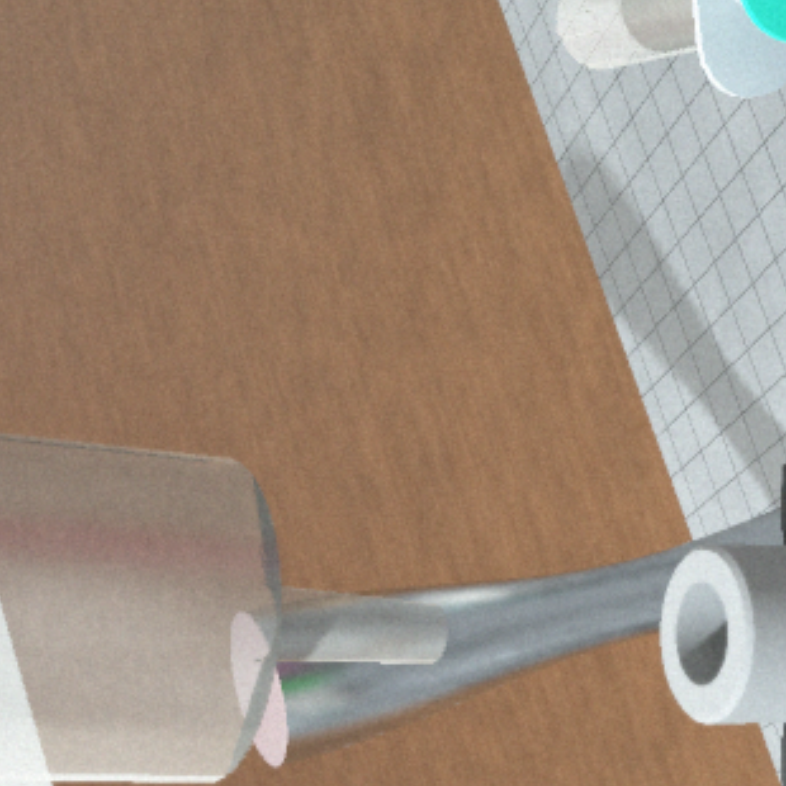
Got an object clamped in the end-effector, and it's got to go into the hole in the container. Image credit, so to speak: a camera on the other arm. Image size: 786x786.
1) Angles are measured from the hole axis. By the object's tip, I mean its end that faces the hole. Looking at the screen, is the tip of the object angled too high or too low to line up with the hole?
Too low
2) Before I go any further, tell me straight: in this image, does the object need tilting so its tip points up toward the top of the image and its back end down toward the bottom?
Yes
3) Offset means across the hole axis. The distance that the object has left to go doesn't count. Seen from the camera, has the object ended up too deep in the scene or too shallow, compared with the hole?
Too shallow
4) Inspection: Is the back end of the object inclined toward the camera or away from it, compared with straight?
The back end is inclined 8° toward the camera.
